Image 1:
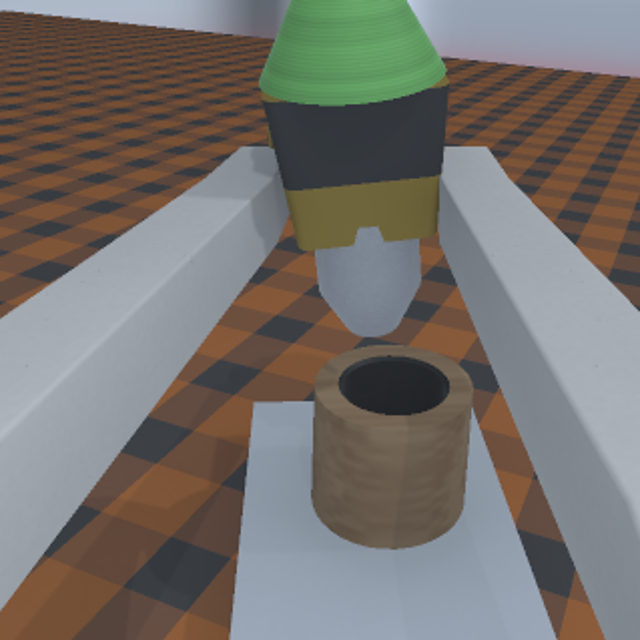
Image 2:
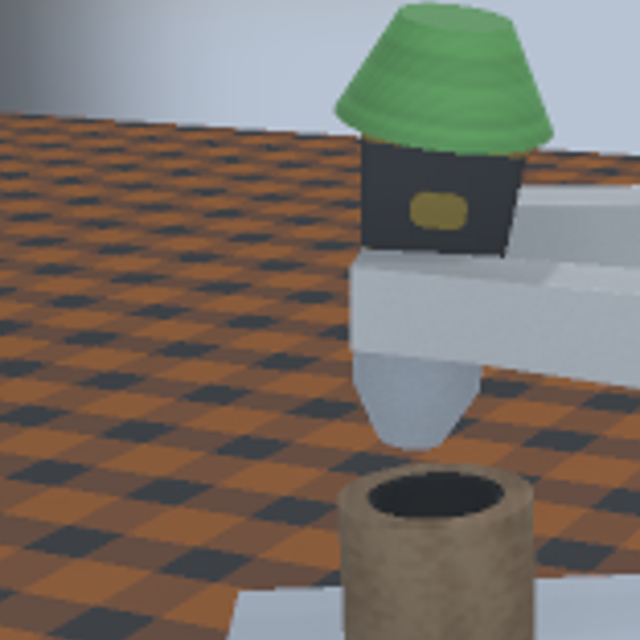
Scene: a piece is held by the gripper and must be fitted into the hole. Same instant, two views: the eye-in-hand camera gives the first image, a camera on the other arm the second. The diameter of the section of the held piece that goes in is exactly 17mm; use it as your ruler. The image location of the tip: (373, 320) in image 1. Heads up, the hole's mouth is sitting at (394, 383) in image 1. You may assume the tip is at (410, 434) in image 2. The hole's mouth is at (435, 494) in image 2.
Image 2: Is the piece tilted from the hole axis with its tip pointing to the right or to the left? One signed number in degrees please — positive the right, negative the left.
-7.5

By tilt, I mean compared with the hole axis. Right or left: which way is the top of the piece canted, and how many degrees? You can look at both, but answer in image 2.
Right, 7.5 degrees

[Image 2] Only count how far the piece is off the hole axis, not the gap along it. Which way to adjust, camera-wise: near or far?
Far.

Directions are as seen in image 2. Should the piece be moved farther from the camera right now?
Yes

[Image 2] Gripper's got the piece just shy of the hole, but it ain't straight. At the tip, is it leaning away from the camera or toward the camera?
Away

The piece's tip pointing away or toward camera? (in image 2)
away

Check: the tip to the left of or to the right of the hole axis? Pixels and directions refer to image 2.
left

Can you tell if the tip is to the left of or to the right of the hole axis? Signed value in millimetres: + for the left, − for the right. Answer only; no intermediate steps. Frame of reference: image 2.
+3.2

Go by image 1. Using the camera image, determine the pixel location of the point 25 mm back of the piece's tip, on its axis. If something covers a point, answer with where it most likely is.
(362, 188)

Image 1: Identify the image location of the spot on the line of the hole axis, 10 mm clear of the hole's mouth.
(397, 329)

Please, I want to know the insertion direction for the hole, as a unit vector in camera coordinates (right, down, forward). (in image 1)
[-0.06, 0.97, 0.24]

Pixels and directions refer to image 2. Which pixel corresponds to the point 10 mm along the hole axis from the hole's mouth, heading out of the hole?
(433, 425)

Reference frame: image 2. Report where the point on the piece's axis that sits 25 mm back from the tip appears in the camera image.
(429, 260)

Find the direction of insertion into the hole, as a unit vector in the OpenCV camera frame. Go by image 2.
[0.01, 0.96, 0.26]

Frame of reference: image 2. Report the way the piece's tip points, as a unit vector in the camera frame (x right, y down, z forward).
[-0.14, 0.92, 0.37]

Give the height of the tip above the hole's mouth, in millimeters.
10.1

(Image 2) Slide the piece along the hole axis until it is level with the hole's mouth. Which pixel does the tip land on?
(412, 505)

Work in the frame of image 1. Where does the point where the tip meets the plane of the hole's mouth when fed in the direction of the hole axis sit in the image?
(370, 374)

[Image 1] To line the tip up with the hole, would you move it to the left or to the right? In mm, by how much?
4.1 mm right

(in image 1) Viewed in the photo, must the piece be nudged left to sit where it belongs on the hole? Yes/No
No

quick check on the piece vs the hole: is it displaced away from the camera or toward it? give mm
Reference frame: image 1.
away from the camera, 2.6 mm
